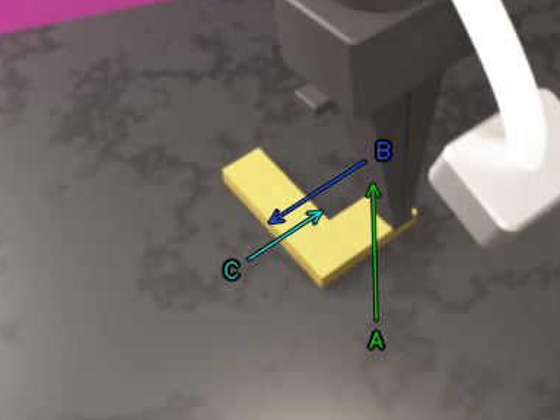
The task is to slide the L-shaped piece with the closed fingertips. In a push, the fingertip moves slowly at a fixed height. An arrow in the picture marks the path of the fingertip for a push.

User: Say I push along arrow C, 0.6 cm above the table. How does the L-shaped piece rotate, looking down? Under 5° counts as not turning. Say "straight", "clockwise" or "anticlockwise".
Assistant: straight
